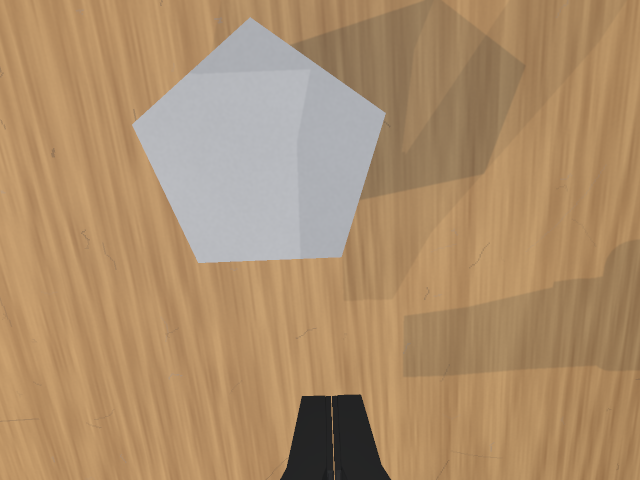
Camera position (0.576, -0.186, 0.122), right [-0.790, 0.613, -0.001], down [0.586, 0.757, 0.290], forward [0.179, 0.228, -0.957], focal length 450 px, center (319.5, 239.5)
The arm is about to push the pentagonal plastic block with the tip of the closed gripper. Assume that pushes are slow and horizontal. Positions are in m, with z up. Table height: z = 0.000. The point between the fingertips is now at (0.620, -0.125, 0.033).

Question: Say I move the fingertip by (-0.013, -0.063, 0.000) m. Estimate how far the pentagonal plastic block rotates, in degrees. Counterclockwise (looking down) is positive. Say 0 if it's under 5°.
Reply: -27
